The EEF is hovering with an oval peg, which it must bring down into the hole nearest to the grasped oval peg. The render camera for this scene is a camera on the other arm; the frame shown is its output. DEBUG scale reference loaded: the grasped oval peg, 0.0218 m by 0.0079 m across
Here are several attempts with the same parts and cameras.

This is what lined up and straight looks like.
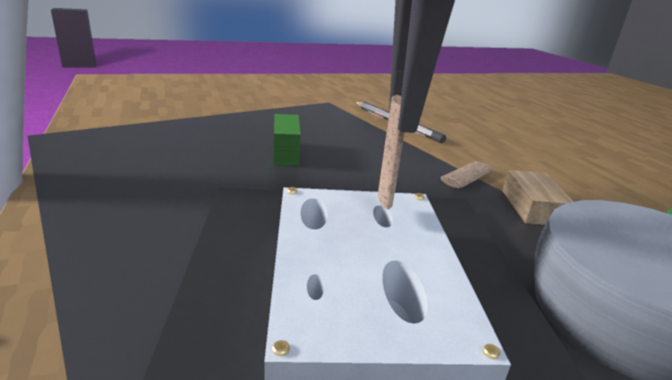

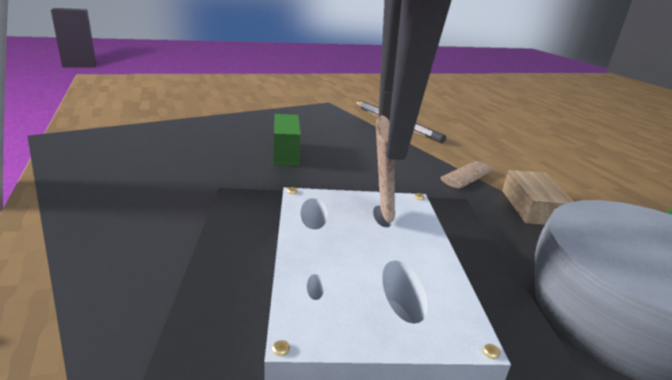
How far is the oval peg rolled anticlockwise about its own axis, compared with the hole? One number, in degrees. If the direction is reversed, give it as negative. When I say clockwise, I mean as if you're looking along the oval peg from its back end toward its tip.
0

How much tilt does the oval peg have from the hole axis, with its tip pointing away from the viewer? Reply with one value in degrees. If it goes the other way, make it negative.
19

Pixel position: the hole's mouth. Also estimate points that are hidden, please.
(382, 215)

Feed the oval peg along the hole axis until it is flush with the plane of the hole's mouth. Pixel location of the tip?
(386, 216)

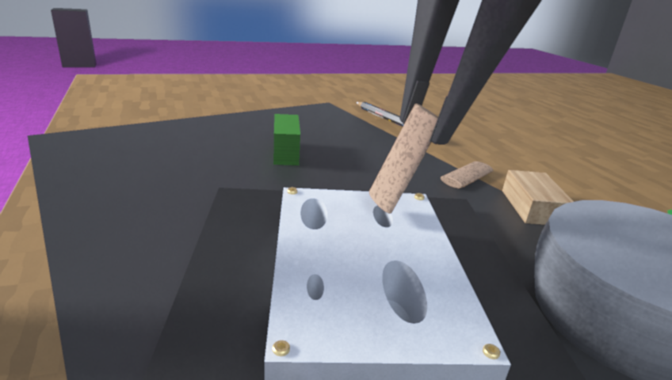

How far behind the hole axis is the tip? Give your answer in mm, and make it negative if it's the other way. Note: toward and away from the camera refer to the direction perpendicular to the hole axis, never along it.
-1.1

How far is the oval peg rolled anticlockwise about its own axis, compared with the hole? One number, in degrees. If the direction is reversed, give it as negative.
27

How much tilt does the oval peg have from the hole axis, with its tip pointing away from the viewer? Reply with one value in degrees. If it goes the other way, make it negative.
-6

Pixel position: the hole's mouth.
(382, 215)

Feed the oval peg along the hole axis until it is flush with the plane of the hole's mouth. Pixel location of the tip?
(377, 216)

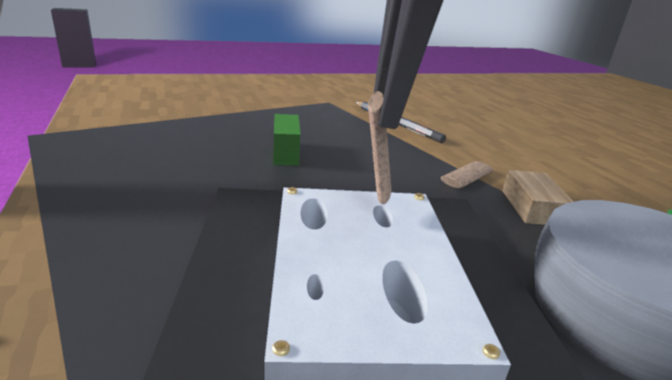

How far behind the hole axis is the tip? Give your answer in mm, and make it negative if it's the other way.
2.3

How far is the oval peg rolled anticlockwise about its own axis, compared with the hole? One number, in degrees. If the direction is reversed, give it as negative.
-12

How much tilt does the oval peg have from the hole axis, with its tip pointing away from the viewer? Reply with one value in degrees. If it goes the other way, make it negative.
12

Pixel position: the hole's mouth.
(382, 215)

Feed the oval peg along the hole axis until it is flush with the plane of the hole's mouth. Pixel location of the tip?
(381, 213)

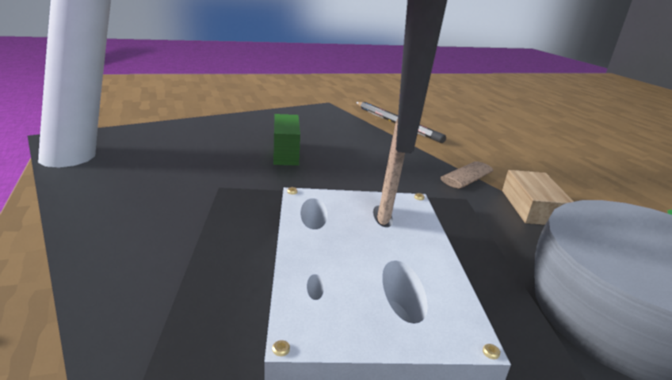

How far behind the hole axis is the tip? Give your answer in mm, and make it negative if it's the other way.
0.3

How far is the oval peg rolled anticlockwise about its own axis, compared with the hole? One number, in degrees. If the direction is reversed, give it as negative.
-15

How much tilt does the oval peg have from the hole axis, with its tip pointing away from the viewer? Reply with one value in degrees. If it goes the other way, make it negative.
1

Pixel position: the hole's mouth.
(382, 215)

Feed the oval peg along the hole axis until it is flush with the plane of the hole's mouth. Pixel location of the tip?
(384, 215)

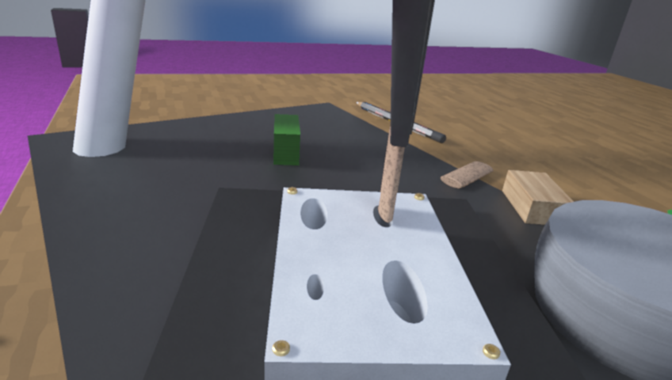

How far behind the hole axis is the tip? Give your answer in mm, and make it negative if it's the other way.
0.3

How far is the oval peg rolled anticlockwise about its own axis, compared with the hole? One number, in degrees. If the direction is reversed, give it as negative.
0

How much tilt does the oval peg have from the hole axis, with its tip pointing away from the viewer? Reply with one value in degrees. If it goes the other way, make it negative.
0

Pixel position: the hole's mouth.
(382, 215)

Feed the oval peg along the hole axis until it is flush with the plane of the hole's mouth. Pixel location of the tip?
(385, 216)
